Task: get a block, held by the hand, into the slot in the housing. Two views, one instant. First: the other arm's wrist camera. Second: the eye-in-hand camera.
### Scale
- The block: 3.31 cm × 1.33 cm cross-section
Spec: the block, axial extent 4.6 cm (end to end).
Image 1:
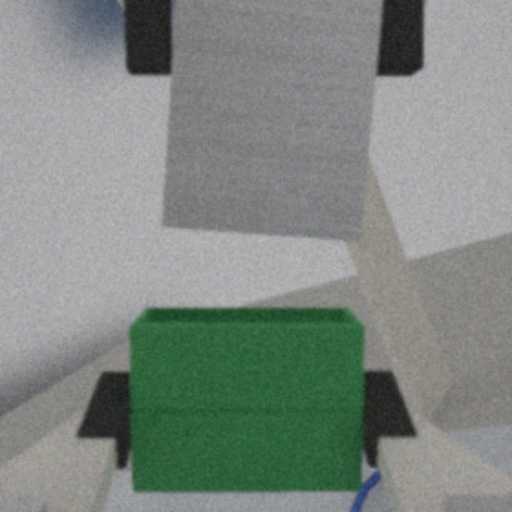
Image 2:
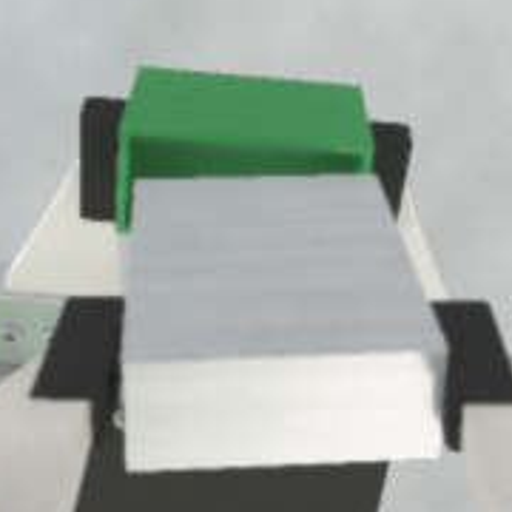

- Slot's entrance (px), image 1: (247, 314)
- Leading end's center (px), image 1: (258, 232)
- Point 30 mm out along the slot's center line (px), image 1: (247, 139)
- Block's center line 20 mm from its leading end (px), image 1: (267, 115)
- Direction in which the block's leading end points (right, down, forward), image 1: [-0.08, 0.99, 0.10]
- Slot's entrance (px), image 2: (242, 191)
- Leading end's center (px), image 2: (256, 220)
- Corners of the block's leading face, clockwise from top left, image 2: (134, 179), (375, 173), (371, 259), (138, 266)
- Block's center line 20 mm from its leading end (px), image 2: (266, 289)
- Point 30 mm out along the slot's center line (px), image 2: (237, 288)
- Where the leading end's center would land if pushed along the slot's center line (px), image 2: (257, 179)
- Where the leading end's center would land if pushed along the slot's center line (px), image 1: (258, 312)
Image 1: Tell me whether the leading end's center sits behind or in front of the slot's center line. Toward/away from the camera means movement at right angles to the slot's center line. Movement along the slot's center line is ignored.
Behind
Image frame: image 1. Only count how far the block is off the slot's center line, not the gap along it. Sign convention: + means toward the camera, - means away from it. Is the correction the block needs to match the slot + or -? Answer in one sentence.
The correction is +.
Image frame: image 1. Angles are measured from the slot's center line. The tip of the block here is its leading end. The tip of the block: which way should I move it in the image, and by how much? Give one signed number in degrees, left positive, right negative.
-4°
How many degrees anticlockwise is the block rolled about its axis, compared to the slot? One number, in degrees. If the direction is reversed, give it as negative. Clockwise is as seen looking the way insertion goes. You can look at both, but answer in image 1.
5
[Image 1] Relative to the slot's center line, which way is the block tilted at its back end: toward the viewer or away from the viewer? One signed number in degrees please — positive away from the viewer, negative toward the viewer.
1
